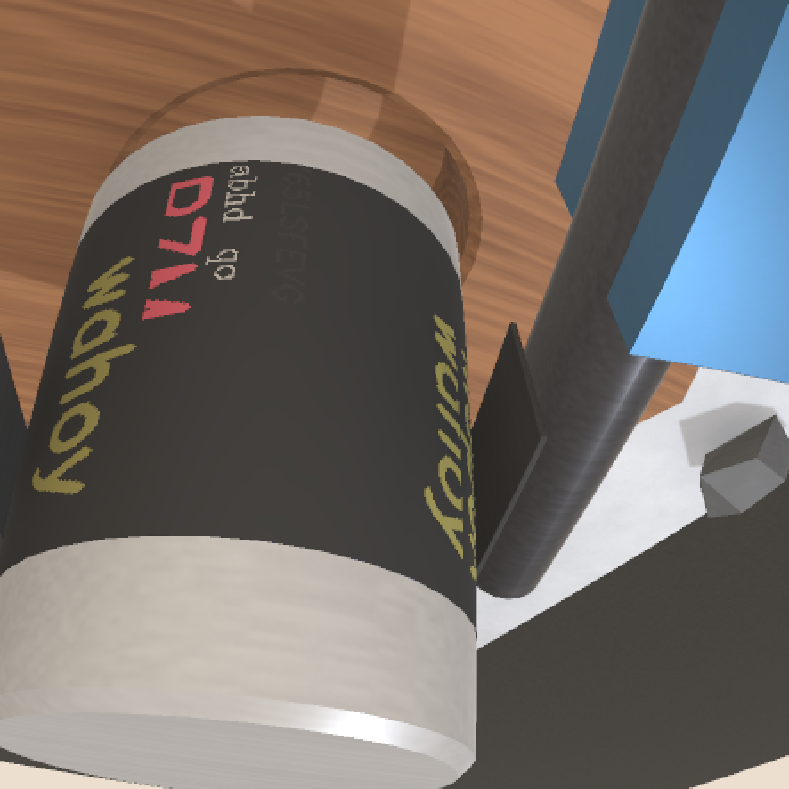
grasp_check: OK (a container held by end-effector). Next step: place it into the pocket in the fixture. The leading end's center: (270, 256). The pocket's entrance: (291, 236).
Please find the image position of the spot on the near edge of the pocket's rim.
(295, 79)

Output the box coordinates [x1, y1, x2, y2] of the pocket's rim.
[111, 79, 470, 357]

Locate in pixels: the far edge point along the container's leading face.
(270, 359)

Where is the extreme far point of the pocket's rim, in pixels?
(287, 357)

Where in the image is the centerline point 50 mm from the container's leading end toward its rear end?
(244, 508)

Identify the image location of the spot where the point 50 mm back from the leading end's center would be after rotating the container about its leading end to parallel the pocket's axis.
(262, 488)

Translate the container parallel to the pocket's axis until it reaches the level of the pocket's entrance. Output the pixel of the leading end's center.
(271, 228)

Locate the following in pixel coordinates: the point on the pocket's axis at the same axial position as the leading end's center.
(290, 264)

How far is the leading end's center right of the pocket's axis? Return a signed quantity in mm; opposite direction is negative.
-3.6

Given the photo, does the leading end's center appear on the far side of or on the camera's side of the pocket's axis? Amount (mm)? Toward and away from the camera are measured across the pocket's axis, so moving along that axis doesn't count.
camera's side, 1.7 mm

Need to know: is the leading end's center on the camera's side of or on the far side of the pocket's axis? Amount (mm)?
camera's side, 1.7 mm

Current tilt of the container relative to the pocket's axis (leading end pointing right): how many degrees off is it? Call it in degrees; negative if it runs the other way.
3

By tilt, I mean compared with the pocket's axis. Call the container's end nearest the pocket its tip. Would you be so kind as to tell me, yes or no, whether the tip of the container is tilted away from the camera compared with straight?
No

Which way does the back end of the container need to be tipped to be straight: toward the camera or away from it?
The back end needs to be tipped toward the camera.
